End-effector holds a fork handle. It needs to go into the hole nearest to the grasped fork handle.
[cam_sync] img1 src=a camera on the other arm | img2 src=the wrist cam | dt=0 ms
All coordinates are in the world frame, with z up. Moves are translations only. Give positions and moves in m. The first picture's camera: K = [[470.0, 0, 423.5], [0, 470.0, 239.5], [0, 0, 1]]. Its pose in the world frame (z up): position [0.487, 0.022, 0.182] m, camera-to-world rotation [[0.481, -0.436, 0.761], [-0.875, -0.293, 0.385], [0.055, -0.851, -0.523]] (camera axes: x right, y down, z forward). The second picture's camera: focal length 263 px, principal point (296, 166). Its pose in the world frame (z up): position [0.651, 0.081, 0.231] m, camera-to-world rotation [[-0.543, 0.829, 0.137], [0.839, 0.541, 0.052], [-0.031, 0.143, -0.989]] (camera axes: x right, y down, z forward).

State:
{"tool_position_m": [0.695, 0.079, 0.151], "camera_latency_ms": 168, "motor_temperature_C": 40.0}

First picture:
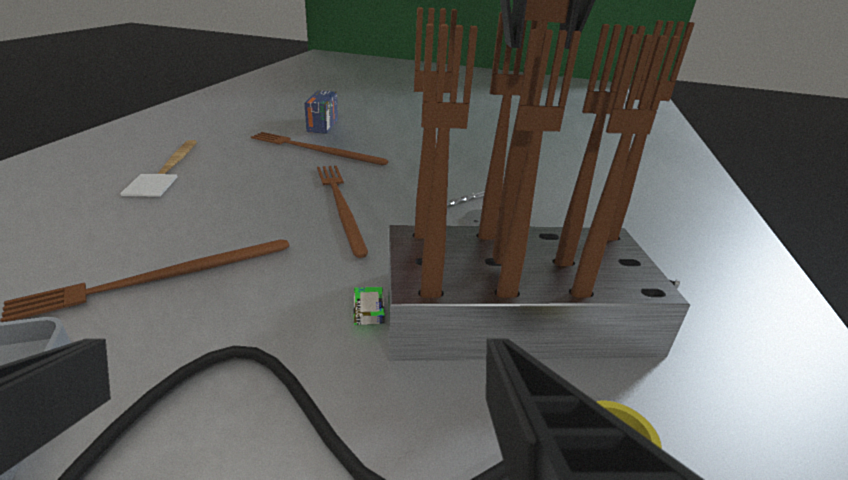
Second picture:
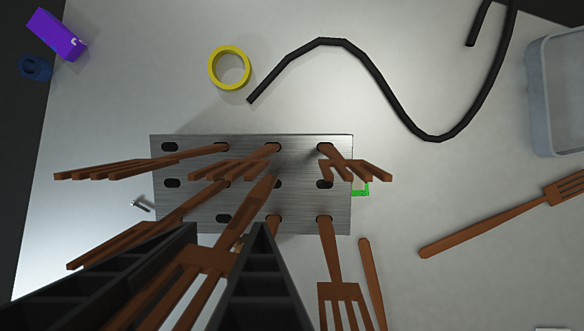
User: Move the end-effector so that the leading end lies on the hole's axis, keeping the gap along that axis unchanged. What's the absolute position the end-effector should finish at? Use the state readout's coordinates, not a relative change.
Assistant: [0.699, 0.083, 0.151]

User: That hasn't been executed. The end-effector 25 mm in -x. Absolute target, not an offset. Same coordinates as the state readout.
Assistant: [0.670, 0.079, 0.151]

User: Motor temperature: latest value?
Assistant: 40.0 C
